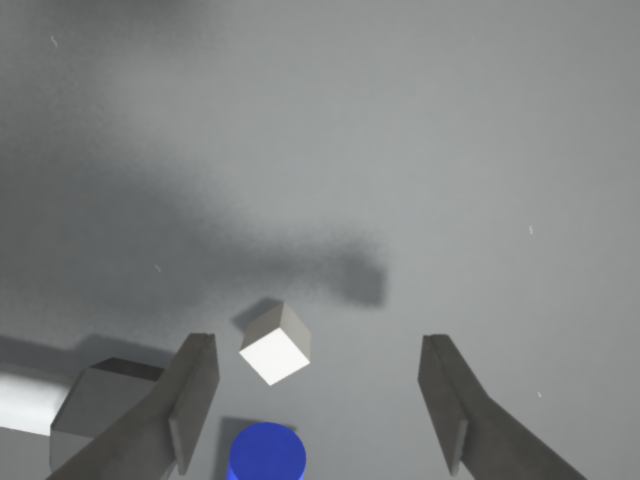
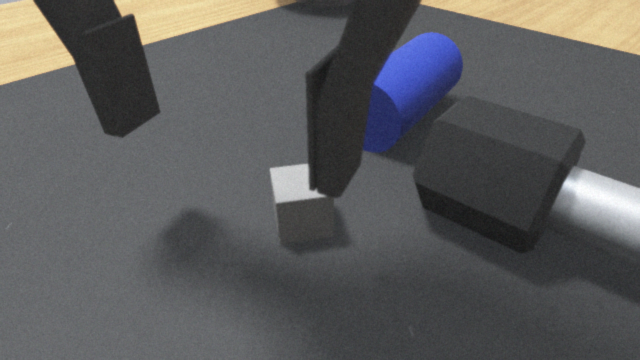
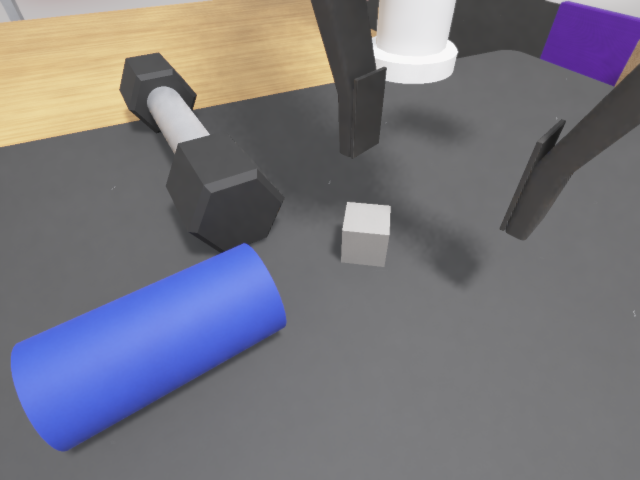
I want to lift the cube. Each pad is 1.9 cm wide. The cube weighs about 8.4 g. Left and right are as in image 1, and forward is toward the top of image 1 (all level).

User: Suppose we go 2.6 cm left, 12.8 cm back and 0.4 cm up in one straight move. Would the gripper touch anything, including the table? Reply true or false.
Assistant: false
